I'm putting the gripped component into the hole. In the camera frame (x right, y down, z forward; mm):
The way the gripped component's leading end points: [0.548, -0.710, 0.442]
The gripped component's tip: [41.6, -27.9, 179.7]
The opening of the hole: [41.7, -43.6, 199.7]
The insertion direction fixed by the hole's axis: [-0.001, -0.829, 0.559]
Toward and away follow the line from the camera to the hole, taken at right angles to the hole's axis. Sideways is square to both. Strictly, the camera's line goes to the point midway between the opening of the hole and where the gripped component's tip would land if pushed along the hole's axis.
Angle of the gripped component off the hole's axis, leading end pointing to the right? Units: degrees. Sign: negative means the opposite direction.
32
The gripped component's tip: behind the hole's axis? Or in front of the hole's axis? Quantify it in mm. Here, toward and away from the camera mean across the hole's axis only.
in front, 7 mm
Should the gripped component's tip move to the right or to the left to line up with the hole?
left
